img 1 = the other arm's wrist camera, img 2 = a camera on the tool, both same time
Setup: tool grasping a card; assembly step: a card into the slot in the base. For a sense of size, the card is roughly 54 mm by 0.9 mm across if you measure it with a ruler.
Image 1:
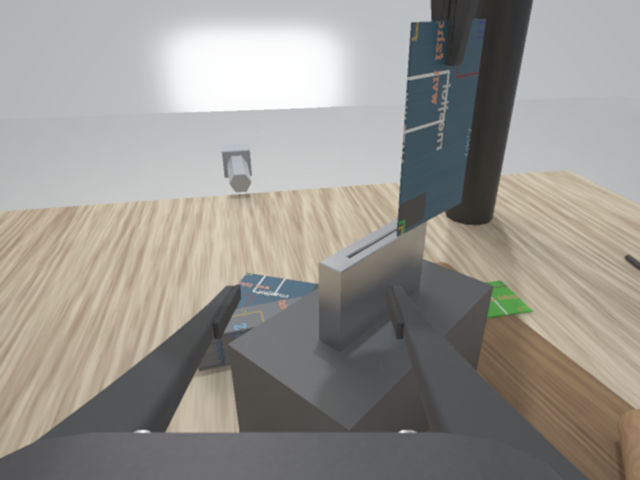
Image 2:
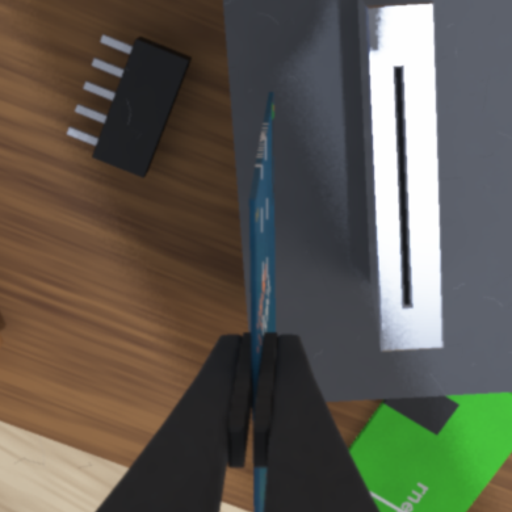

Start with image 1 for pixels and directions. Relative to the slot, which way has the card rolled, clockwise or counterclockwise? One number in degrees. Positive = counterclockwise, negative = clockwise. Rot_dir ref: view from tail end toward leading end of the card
-3
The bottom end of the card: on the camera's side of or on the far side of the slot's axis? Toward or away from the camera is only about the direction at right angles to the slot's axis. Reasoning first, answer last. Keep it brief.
Image 1: leading end at (431,218), slot at (380,238)
Image 2: leading end at (272,223), slot at (403,190)
Let g be the gap along the axis, d the offset away from image 1's camera, and s the offset to the right in image 1
s ≈ 24.4 mm
In image 1 it looks 10.8 mm out along the axis: 0.89 g + 0.46 d - 0.03 s = 10.8
In image 2 it looks -1.7 mm out along the axis: 0.26 g + 0.93 d + 0.26 s = -1.7
Solving: g = 20.4 mm, d = -14.3 mm
Final answer: camera's side
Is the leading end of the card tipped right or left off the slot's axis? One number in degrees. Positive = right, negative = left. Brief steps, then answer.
Leading end at (431,218)
50 mm back along its center line: (442,113)
If it were straight, that would be at (443,113)
The difference has a component of 1.2 px left
At about 2.38 px/mm, that's 1.2 / 2.38 = 0.5 mm
Its tail end leans asin(0.5 / 50) = 1° that way, so its leading end points right
Final answer: 1
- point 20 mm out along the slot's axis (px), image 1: (382,203)
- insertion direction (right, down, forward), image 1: [-0.01, 0.89, 0.46]
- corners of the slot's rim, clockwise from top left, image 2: (395,72), (401,72), (410,302), (404,302)
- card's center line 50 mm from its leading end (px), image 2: (264,305)
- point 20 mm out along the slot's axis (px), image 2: (410,214)
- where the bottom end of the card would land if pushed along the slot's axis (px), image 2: (275,198)
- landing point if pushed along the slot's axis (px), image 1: (426,255)
